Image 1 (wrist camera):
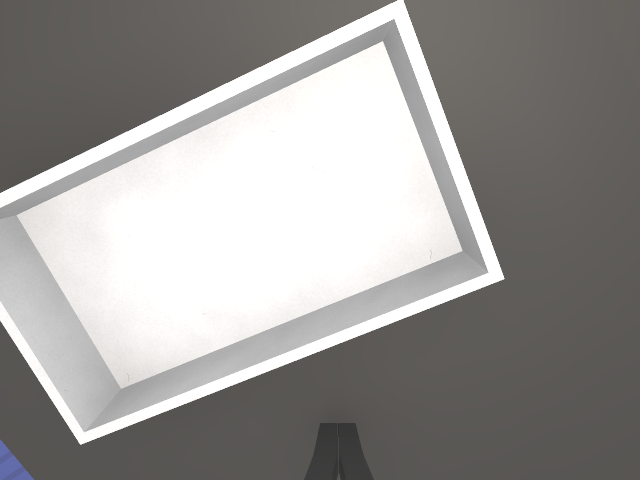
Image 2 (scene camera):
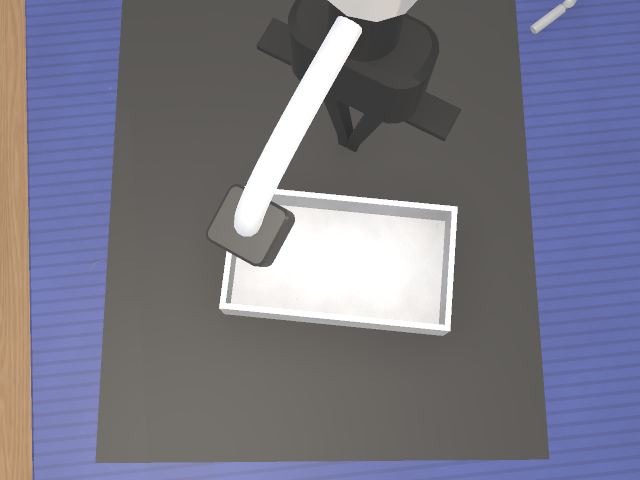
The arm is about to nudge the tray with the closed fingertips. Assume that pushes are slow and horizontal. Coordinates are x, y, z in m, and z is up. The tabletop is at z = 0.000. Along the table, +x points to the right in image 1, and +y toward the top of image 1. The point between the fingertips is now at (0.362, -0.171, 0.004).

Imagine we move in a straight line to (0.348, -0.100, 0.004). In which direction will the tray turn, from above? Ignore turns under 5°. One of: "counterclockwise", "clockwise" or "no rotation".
counterclockwise

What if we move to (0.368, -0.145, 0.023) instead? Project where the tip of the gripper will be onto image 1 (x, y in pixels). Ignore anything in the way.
(354, 403)

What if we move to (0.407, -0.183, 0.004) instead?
(440, 458)

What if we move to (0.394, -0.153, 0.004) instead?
(413, 396)
